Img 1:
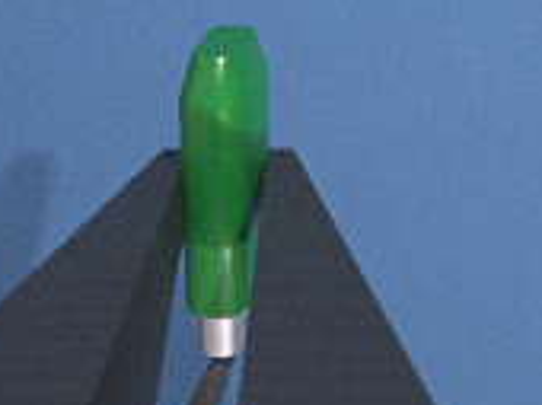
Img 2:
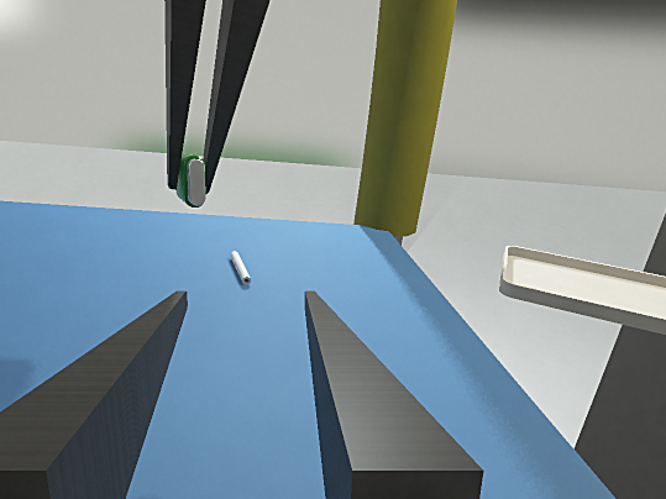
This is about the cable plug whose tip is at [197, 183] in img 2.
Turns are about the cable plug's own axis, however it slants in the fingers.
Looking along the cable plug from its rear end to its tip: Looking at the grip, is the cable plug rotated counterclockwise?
no

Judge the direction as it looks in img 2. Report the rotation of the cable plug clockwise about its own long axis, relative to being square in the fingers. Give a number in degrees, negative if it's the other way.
-9.8

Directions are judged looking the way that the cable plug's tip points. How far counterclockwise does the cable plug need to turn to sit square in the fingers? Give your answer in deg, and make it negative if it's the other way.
+9.8

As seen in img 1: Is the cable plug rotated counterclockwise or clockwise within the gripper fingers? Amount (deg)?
clockwise, 9.8°
